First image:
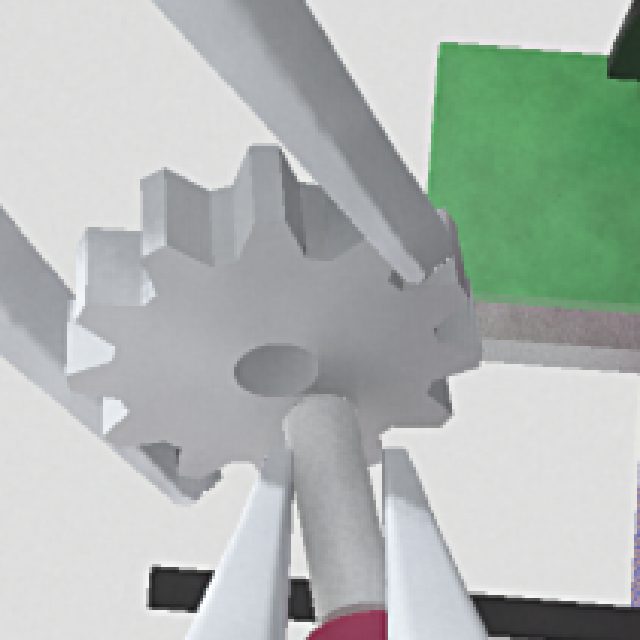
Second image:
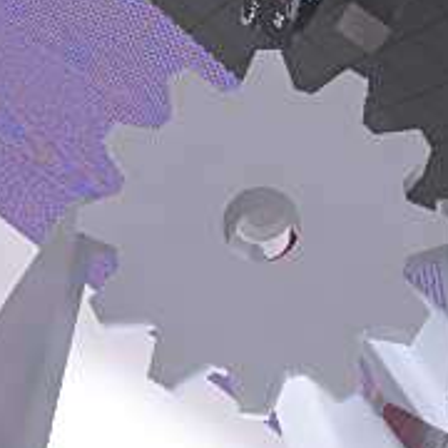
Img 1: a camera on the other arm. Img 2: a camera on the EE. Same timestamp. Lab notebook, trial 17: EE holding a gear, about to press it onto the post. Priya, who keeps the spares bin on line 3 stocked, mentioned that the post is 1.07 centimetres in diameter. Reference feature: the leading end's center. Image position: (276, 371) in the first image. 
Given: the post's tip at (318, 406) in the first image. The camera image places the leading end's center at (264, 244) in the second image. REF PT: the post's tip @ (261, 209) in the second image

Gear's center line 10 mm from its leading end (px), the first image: (272, 317)
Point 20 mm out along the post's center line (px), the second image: (259, 190)
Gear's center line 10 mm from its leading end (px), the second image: (262, 229)
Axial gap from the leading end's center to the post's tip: 4 mm
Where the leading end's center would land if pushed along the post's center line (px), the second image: (264, 247)
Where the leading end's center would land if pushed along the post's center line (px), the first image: (281, 396)
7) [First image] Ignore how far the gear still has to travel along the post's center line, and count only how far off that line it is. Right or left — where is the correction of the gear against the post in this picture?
Right
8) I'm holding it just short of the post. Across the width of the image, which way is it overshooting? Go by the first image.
To the left.
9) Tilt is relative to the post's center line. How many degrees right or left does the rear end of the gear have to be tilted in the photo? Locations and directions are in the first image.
4° left.
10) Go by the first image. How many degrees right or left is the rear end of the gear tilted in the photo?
4° right.
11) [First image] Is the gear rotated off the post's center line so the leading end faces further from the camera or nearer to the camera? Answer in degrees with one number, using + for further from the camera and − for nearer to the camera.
-5
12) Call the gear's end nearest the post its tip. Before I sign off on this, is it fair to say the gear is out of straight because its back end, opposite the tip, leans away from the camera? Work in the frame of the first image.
Yes
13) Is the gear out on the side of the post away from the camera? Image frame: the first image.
No
